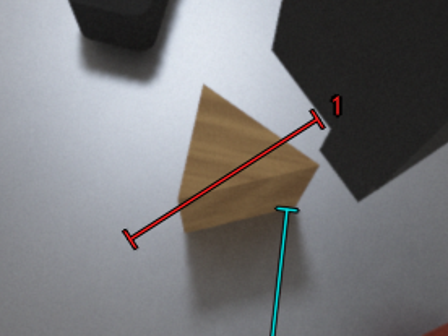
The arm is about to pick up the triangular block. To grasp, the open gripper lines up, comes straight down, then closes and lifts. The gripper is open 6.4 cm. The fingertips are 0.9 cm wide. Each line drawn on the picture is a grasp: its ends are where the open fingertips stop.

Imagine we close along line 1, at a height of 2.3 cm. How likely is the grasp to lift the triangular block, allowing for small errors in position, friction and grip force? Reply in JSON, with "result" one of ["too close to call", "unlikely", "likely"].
{"result": "likely"}
